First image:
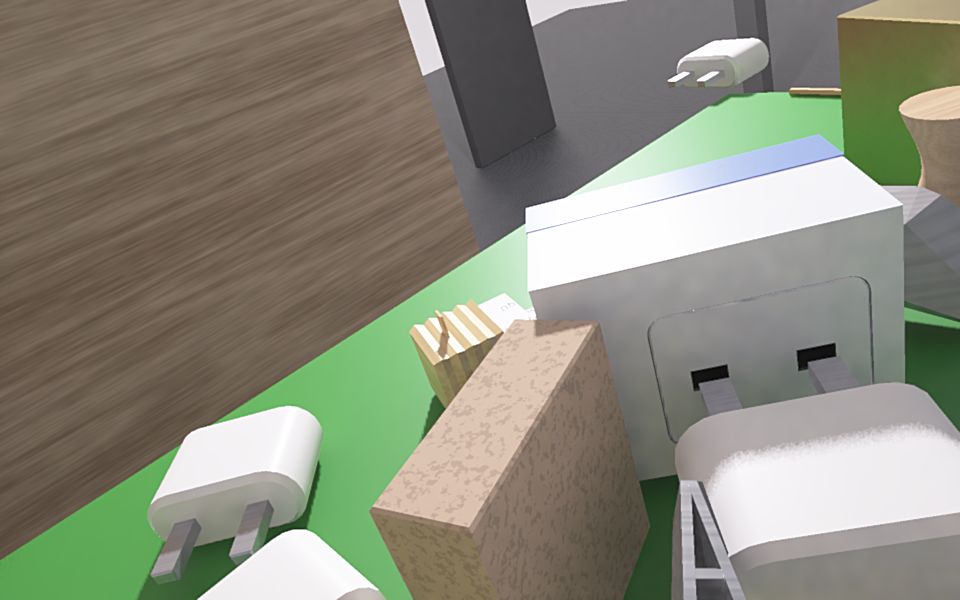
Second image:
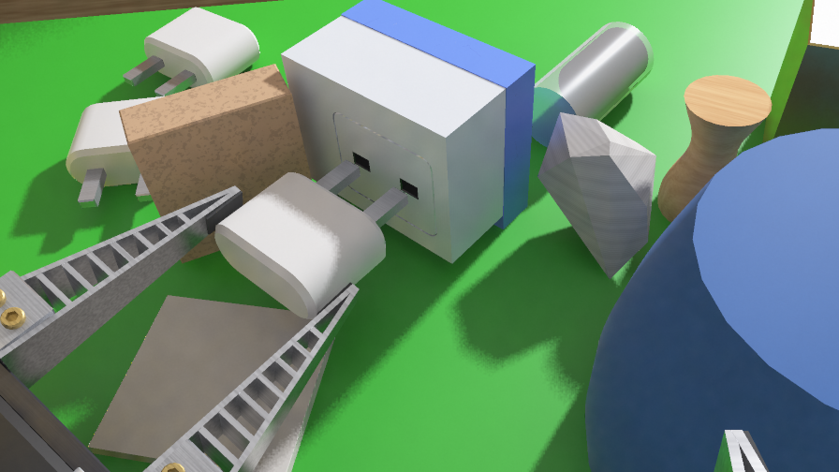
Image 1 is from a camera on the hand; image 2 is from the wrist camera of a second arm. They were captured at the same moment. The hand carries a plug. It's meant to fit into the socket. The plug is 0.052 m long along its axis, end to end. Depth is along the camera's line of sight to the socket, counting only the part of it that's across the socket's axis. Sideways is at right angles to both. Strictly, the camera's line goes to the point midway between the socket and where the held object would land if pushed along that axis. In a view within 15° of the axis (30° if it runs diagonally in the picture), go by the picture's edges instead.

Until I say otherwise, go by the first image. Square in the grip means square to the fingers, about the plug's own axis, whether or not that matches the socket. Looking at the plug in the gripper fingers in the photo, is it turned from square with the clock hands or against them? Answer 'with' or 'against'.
against
